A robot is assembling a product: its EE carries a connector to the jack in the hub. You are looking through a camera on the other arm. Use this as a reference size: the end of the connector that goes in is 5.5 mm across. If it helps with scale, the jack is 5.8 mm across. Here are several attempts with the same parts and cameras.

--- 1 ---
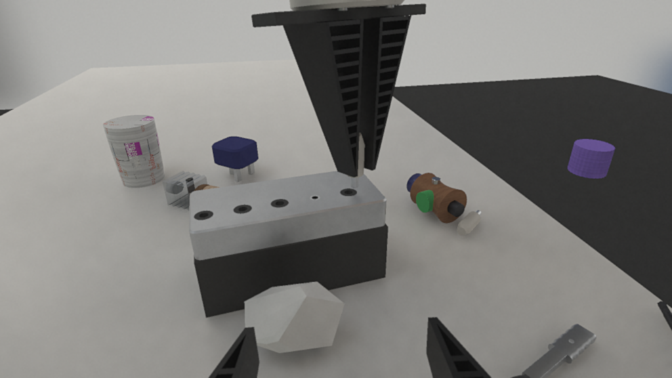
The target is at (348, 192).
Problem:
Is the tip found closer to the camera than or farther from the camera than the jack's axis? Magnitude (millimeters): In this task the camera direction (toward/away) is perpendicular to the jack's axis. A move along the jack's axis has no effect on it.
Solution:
0.3 mm farther
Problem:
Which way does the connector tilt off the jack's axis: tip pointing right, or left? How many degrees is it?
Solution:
0°
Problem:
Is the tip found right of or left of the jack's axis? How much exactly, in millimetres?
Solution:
4.0 mm right
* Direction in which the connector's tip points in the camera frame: [0.01, 0.82, 0.57]

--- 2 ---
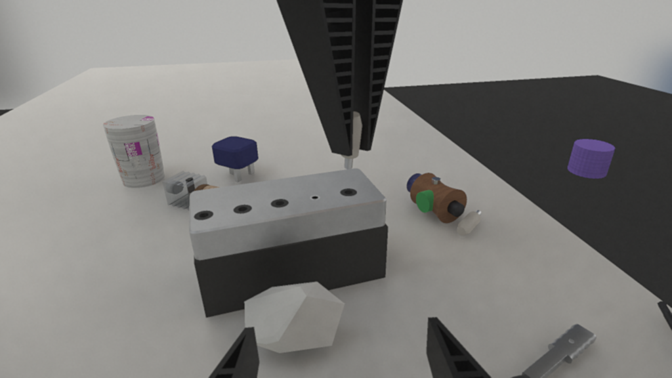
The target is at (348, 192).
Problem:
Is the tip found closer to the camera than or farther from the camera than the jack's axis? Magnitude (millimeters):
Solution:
1.4 mm farther
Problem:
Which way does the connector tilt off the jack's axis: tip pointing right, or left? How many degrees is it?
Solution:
5° left
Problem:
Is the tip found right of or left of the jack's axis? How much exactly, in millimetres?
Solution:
0.3 mm left
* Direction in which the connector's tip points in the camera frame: [-0.07, 0.78, 0.62]

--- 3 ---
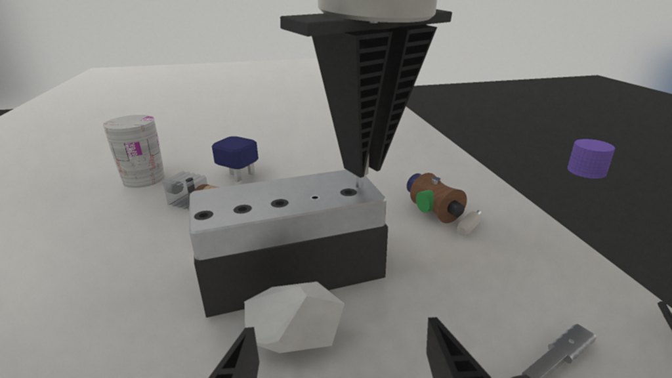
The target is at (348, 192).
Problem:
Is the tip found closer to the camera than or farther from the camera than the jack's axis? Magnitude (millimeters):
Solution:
5.1 mm farther
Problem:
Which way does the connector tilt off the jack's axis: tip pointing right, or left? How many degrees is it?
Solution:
0°
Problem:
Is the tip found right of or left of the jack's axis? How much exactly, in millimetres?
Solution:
7.3 mm right
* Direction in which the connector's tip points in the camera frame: [0.00, 0.89, 0.46]

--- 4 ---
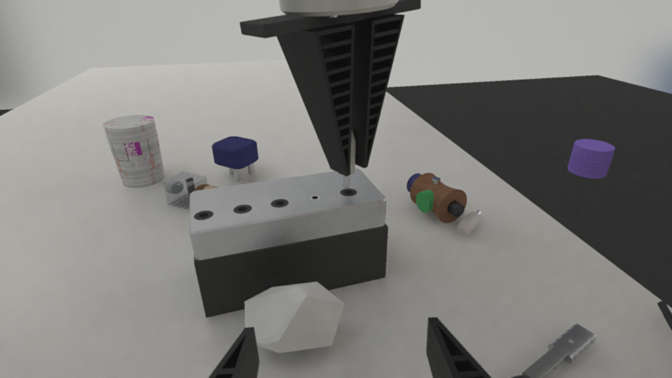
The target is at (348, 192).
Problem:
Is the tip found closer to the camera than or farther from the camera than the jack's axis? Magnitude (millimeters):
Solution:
1.7 mm farther
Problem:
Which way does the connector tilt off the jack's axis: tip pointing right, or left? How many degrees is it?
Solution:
0°
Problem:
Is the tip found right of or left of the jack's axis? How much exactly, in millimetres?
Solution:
1.6 mm left
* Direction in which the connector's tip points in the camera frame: [0.01, 0.89, 0.46]

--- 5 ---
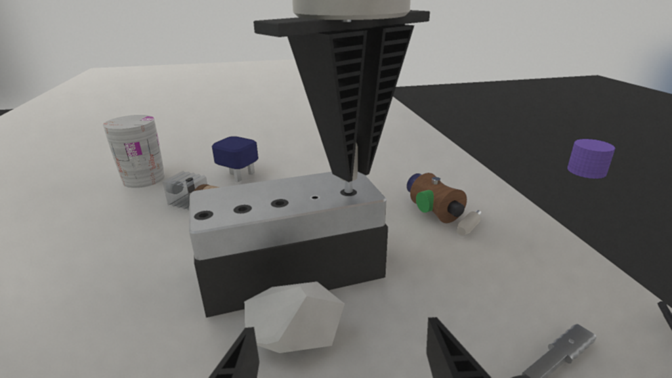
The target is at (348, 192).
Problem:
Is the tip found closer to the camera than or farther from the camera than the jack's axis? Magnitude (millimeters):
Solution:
0.0 mm
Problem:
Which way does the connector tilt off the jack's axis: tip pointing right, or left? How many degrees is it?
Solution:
0°
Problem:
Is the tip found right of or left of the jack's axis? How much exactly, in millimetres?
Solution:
0.0 mm
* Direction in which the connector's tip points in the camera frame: [0.01, 0.89, 0.47]

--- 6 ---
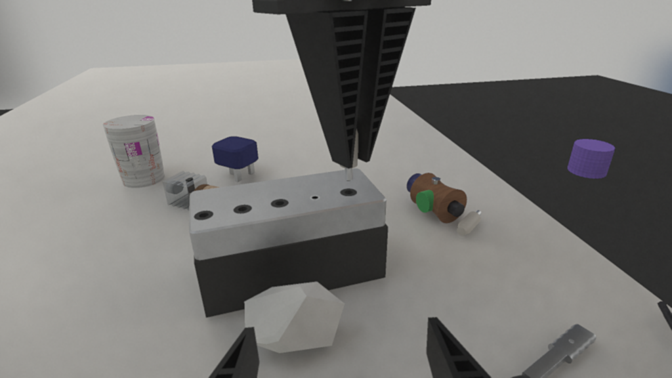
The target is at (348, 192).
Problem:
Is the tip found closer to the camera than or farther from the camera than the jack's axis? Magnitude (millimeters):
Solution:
0.0 mm
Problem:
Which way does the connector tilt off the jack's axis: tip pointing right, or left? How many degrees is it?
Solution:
0°
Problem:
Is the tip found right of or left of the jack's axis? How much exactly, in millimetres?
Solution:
0.0 mm
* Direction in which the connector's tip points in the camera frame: [0.01, 0.89, 0.46]

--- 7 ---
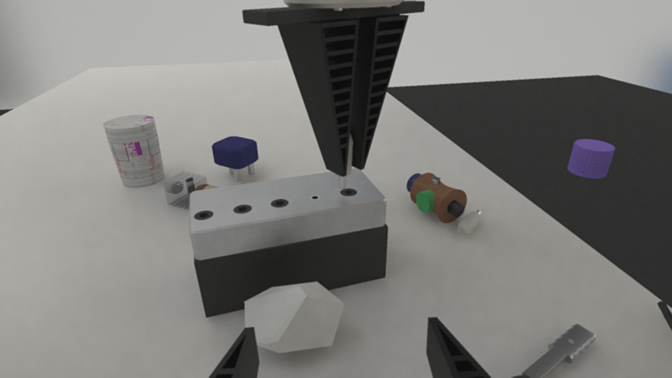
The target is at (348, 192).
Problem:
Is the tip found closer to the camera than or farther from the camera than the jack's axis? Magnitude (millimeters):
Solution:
4.0 mm closer
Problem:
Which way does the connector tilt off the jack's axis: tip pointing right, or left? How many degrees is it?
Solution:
2° left
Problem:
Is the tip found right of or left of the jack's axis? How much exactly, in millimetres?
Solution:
4.5 mm left
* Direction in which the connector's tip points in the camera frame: [-0.03, 0.90, 0.43]

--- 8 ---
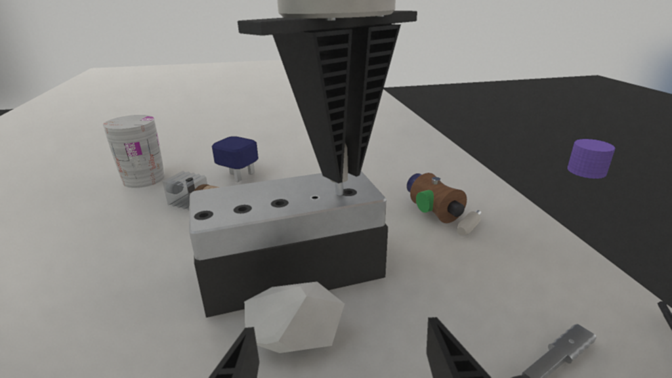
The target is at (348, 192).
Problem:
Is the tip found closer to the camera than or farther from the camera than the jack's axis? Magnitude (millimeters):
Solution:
3.6 mm closer
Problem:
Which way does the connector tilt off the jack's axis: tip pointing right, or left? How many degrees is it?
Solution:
2° right
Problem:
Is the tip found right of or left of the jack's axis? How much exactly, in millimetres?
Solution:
6.0 mm left
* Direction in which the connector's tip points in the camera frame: [0.04, 0.91, 0.42]
